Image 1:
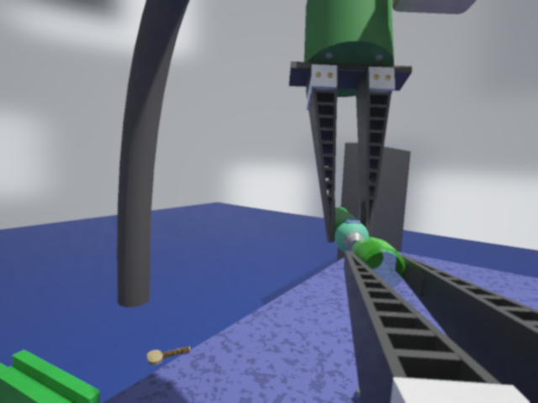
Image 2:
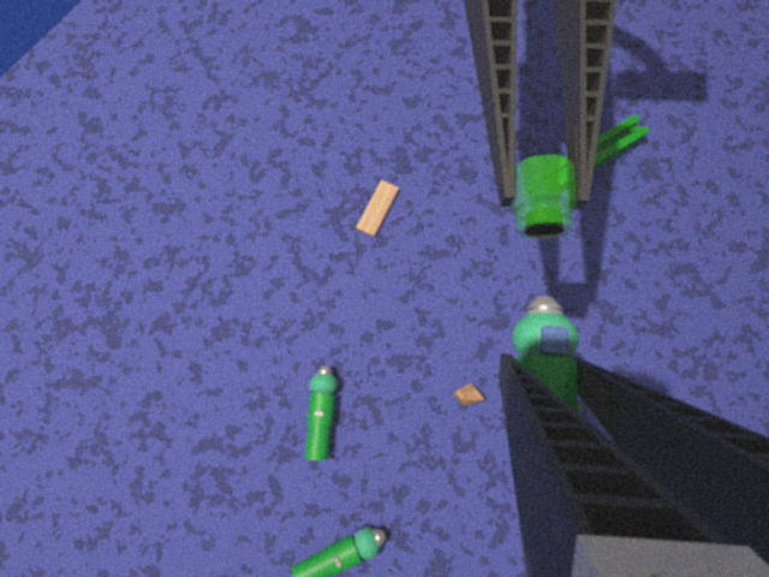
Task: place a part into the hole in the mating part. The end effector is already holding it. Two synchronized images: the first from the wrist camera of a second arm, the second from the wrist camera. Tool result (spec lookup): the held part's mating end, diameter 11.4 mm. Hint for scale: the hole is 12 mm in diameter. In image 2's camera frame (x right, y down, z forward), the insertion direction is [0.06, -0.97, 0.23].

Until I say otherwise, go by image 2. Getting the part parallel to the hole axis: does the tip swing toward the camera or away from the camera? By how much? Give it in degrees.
3 degrees toward
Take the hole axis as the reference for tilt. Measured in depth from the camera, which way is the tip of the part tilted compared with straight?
Away from the camera
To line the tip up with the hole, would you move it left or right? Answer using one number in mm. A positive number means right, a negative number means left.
0
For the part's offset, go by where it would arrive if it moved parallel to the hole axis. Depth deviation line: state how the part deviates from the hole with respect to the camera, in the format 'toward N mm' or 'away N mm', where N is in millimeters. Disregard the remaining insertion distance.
away 2 mm
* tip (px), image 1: (356, 244)
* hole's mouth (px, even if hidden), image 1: (367, 253)
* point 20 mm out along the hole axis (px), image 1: (357, 243)
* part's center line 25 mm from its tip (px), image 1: (348, 232)
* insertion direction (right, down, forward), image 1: [-0.03, 0.15, -0.99]
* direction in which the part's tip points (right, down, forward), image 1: [-0.06, 0.19, -0.98]
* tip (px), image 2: (544, 298)
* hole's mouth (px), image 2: (544, 231)
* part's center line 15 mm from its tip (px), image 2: (544, 343)
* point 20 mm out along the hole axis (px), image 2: (545, 288)
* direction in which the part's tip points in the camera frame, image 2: [0.09, -0.96, 0.27]
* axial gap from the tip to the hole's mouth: 23 mm
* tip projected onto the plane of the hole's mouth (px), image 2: (542, 233)
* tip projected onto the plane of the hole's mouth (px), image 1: (367, 257)
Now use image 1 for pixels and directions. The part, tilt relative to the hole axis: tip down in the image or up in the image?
down
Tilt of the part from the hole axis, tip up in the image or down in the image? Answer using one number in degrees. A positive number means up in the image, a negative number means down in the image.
-3
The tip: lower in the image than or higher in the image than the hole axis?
lower
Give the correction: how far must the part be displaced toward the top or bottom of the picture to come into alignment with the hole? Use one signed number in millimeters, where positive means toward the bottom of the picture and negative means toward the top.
-2 mm
